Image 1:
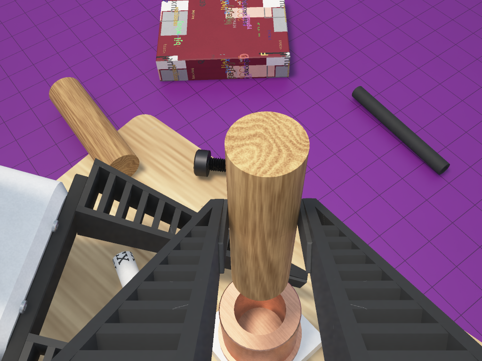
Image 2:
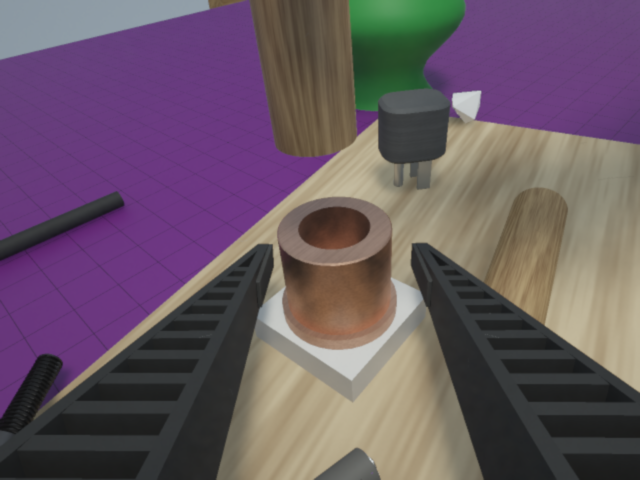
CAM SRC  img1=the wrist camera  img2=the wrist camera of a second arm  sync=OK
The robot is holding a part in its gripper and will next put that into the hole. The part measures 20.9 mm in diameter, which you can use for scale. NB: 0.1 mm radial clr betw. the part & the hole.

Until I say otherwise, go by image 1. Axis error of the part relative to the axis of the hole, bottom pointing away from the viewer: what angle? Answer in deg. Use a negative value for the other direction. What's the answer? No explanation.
-2
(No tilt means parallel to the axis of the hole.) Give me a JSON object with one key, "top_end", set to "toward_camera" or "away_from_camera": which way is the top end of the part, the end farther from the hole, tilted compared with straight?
{"top_end": "away_from_camera"}
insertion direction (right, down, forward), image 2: [0.07, 0.80, 0.60]
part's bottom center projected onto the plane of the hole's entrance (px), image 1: (260, 301)
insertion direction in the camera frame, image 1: [0.03, 0.55, 0.84]
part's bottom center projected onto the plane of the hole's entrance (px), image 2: (323, 228)
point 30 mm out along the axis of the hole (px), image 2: (327, 130)
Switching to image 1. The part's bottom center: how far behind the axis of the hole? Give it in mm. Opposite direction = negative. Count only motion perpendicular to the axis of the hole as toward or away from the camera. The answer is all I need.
3.0
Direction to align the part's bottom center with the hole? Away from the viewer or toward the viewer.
toward
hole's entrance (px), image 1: (260, 309)
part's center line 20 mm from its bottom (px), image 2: (306, 56)
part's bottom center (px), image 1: (260, 273)
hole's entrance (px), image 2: (334, 226)
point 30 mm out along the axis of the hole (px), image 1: (260, 279)
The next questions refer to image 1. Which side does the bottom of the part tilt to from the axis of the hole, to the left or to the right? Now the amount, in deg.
1° left
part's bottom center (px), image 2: (315, 138)
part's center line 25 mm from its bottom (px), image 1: (261, 240)
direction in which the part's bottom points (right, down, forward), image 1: [0.01, 0.57, 0.82]
